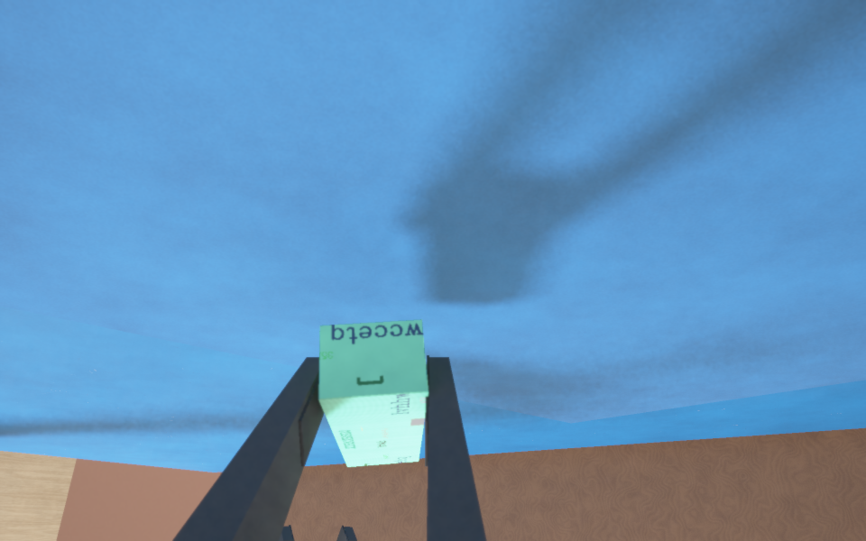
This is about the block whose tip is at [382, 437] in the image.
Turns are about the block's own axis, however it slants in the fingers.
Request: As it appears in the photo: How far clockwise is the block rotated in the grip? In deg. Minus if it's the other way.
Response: -5.0
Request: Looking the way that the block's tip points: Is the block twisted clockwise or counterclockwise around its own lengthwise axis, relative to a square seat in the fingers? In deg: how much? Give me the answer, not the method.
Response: 5.0° counterclockwise
